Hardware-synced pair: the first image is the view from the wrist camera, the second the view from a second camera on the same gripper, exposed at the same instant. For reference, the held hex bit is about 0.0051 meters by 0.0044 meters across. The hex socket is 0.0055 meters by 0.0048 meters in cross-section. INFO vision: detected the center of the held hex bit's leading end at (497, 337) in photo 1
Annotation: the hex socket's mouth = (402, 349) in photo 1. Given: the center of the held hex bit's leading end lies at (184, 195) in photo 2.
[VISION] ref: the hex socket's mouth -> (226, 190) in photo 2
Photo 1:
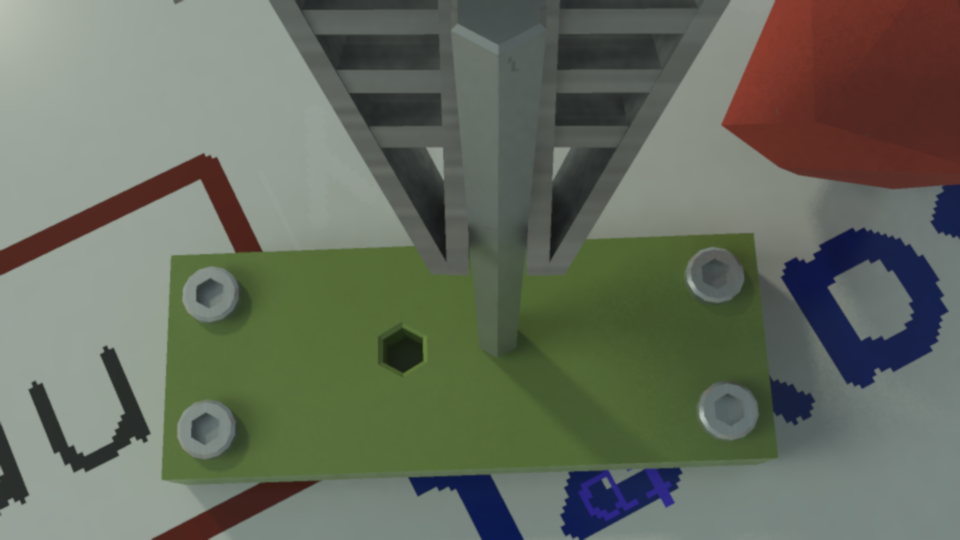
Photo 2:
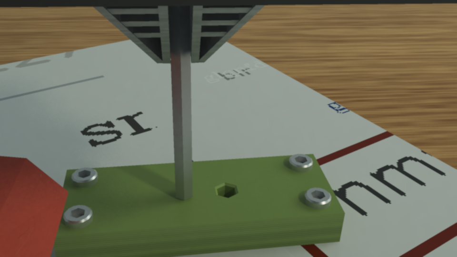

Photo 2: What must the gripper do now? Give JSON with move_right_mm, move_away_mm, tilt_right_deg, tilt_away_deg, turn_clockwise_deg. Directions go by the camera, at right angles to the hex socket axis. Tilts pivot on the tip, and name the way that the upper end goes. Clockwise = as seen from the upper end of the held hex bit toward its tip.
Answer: {"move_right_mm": 11.1, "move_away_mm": 2.2, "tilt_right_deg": 0, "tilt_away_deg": 0, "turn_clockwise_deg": -3}
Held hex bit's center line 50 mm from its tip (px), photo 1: (498, 200)
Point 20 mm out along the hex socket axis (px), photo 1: (385, 312)
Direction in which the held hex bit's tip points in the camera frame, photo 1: [0.03, 0.26, 0.97]
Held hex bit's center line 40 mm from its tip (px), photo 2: (180, 50)
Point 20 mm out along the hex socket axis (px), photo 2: (228, 125)
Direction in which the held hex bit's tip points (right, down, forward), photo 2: [-0.02, 0.86, 0.51]
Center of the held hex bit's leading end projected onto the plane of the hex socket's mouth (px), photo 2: (184, 195)
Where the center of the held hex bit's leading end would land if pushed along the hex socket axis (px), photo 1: (497, 337)
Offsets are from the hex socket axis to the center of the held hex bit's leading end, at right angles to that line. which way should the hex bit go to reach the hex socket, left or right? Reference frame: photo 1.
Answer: left
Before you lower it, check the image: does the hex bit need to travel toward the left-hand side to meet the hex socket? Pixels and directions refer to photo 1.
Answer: Yes
